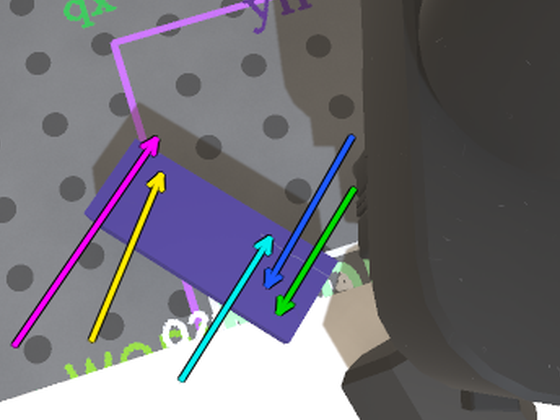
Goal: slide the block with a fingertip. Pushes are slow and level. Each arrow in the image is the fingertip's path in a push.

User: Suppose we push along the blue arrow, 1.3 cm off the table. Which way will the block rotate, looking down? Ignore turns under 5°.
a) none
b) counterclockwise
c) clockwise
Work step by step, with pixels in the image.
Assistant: The push goes from (351, 137) to (267, 285).
In the image, it goes mostly down.
The center of mass is at (211, 243).
The push's line passes right of the center of mass.
Pushing down, right of the center of mass, turns it clockwise.
Answer: c
